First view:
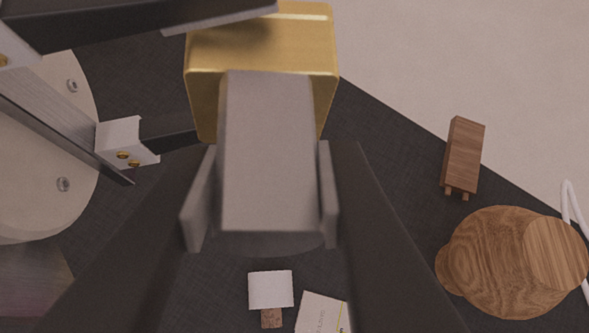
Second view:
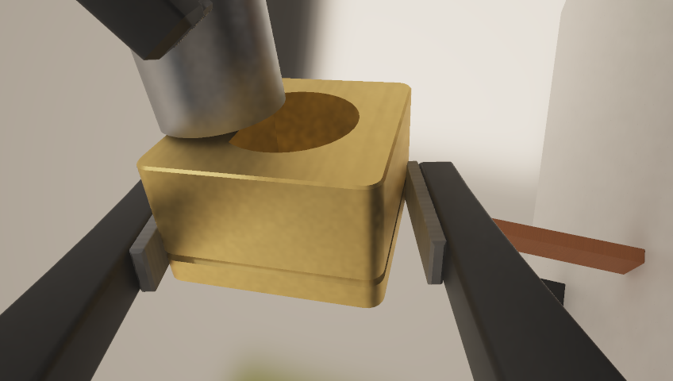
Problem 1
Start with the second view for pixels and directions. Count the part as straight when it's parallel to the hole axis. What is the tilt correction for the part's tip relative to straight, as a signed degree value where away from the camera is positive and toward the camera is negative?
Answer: +2°
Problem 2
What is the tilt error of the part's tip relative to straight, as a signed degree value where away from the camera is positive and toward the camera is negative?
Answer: -2°
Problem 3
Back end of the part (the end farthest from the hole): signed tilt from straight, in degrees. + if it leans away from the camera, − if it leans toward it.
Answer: 2°
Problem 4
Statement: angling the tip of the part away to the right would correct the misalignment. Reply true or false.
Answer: false
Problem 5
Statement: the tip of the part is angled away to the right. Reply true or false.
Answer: true
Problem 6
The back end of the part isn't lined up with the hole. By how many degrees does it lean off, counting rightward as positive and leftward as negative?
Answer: -4°
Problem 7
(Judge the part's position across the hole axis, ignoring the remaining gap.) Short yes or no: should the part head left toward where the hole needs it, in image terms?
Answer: No
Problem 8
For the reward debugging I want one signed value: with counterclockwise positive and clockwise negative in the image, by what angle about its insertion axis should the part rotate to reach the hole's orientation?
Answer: 3°
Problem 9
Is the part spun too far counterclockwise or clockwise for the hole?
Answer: Clockwise
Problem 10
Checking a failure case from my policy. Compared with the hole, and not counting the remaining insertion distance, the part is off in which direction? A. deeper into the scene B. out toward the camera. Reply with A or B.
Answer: A
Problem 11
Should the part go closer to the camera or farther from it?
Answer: Closer
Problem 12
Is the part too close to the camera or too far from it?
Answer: Too far
